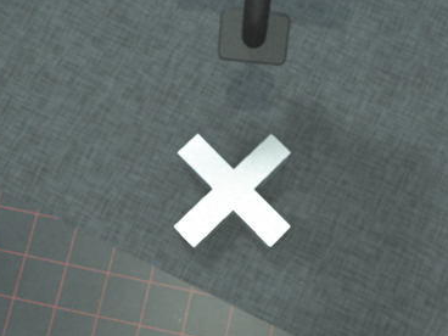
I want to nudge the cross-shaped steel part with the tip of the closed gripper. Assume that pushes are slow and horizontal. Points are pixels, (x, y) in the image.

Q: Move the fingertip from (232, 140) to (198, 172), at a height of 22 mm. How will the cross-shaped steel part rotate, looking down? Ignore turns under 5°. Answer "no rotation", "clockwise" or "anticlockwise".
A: anticlockwise
